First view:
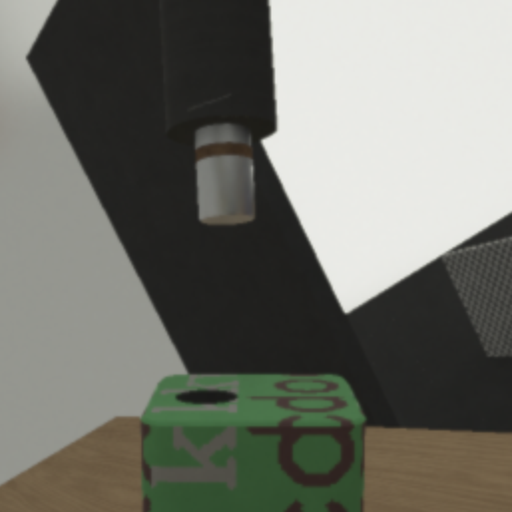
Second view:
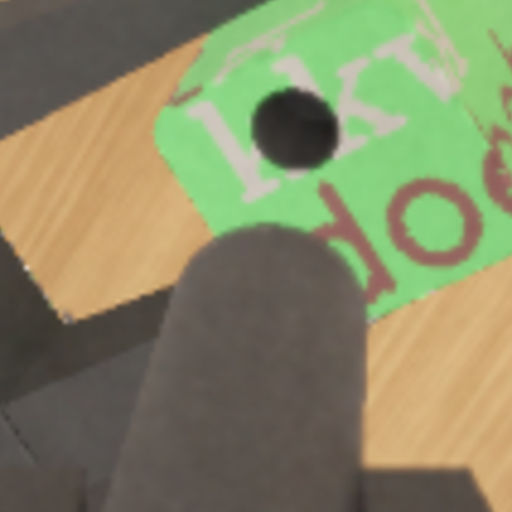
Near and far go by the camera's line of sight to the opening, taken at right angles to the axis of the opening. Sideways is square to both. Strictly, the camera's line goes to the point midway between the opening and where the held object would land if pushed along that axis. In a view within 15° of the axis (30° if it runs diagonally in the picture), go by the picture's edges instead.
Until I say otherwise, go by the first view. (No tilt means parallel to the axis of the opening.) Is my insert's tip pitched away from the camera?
No.
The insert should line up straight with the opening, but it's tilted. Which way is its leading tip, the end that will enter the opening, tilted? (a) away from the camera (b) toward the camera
b
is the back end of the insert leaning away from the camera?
yes
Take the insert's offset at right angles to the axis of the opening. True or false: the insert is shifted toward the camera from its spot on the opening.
False
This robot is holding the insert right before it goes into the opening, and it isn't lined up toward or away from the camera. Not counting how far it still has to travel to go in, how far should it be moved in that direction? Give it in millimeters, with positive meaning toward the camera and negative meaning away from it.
+1.8 mm
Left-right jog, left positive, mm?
3.1 mm
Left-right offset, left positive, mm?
-3.1 mm
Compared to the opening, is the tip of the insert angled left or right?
Right.
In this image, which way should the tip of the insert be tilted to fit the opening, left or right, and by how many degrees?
Left, 3 degrees
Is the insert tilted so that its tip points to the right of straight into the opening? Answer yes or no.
yes
